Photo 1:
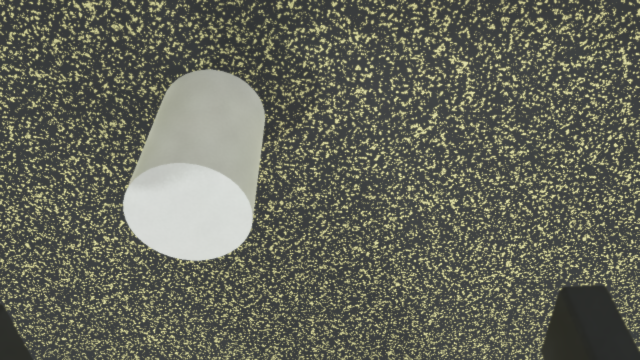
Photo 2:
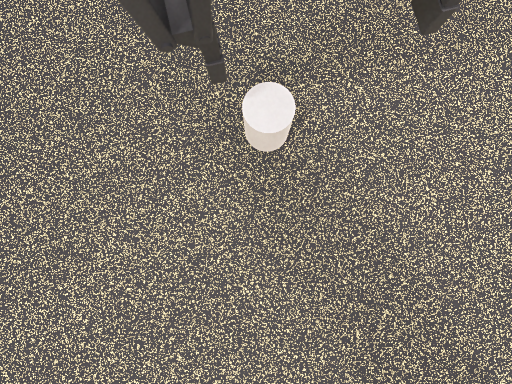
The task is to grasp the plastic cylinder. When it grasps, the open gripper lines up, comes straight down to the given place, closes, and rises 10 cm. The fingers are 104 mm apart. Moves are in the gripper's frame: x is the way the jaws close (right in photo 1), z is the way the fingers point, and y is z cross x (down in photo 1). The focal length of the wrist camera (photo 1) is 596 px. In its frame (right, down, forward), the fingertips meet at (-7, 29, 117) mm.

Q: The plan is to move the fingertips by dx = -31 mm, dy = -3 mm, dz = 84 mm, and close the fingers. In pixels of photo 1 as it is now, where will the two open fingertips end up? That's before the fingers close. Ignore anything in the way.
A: (24, 110) and (362, 98)

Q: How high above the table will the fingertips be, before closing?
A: 16 mm

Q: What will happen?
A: It's held firmly, and lifts cleanly.
